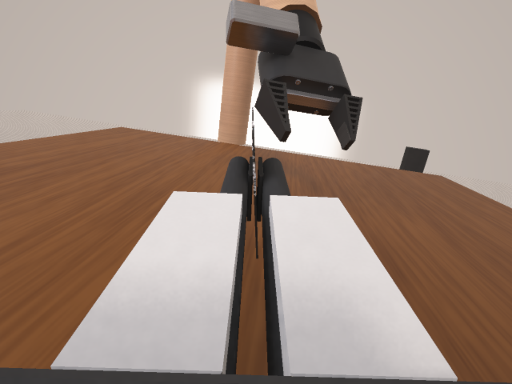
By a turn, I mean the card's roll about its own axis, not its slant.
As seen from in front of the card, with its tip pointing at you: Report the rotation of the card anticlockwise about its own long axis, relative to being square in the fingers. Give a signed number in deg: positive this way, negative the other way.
-4
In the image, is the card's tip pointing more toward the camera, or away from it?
away
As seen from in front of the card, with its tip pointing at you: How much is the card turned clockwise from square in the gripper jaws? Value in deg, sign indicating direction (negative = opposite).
4
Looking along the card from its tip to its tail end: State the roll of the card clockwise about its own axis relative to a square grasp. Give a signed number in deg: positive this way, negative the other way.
4
